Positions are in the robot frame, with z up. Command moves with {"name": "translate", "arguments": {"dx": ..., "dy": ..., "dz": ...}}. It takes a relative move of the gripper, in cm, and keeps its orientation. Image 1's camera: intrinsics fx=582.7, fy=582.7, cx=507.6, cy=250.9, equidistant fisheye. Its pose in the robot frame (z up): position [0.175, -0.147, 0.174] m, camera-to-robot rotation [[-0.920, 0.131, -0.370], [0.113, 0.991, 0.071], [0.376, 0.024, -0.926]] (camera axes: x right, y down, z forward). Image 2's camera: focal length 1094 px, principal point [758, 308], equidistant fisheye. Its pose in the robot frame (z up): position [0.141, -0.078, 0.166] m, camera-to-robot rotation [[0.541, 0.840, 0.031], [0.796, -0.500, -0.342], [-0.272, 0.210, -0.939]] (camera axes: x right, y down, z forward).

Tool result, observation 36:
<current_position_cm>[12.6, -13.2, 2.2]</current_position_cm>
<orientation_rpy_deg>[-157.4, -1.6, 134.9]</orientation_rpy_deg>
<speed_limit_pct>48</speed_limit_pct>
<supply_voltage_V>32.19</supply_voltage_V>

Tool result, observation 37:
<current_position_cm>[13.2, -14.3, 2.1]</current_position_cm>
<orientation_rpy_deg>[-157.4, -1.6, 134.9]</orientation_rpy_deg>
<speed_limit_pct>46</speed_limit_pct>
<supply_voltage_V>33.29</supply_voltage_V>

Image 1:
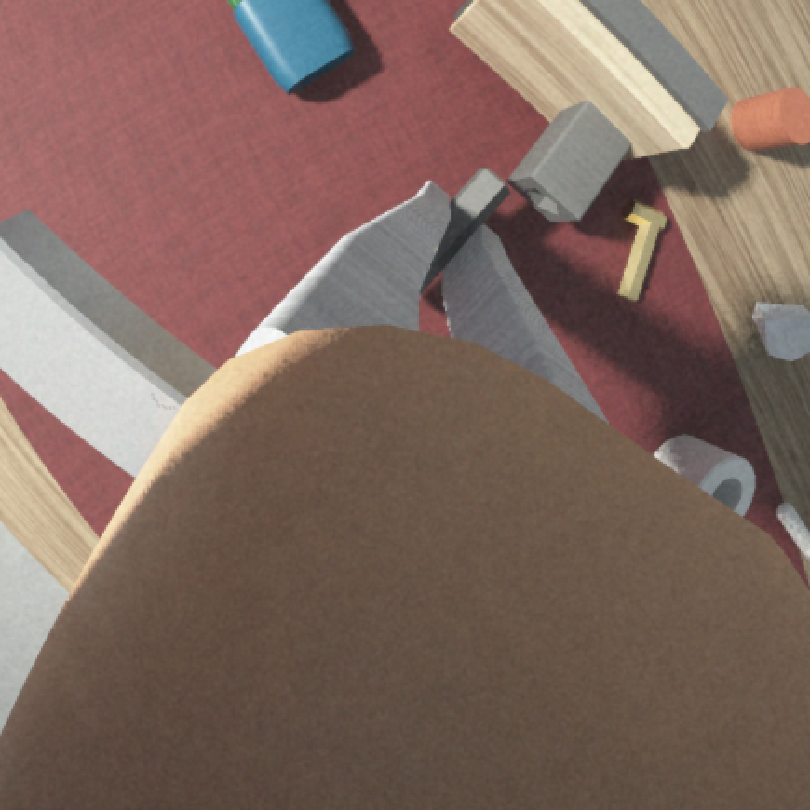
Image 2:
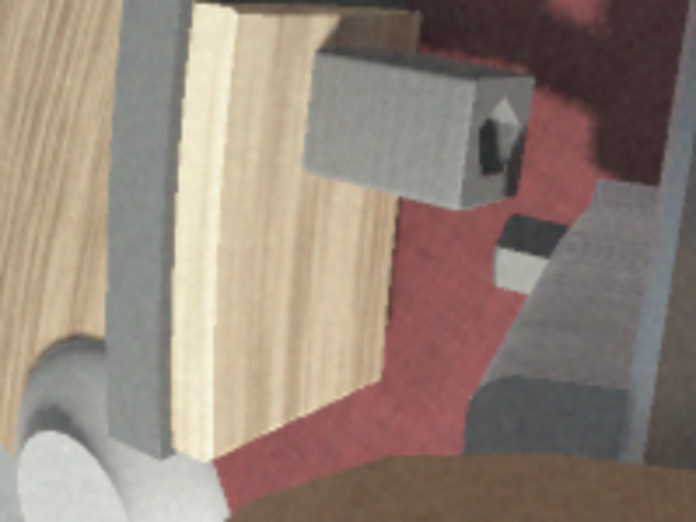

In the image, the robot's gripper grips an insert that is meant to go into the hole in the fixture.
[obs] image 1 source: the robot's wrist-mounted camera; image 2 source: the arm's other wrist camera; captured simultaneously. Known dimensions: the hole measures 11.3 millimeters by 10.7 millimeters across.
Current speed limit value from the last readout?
46%
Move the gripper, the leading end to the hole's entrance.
{"name": "translate", "arguments": {"dx": -1.4, "dy": 0.7, "dz": -0.3}}
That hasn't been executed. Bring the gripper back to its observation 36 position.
{"name": "translate", "arguments": {"dx": -0.6, "dy": 1.1, "dz": 0.1}}
